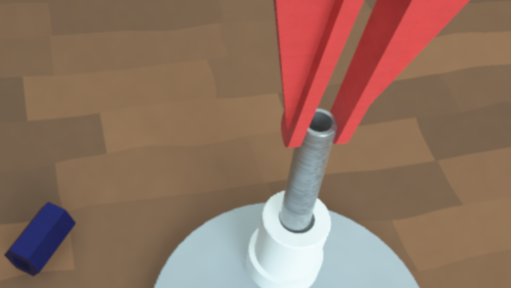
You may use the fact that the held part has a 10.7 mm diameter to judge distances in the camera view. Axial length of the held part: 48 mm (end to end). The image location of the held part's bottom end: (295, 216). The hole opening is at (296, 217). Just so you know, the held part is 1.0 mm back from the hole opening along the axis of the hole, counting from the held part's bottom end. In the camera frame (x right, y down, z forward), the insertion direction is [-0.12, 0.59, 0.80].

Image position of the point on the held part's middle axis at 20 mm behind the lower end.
(304, 181)
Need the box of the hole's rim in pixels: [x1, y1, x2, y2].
[278, 202, 315, 233]
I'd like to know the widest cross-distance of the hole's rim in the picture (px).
37
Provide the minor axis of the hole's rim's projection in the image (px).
31
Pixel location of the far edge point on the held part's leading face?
(299, 204)
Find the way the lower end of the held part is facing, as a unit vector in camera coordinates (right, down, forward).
[-0.09, 0.61, 0.79]
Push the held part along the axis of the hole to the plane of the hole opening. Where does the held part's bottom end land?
(294, 218)
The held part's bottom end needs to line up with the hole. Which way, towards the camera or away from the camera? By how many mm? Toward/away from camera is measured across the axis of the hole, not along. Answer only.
0 mm
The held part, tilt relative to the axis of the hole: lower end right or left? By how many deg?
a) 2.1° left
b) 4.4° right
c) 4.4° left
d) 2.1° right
d
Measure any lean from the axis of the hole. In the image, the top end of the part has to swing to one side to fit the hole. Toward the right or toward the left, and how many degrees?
Toward the right, 2.1°
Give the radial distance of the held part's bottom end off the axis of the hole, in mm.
1
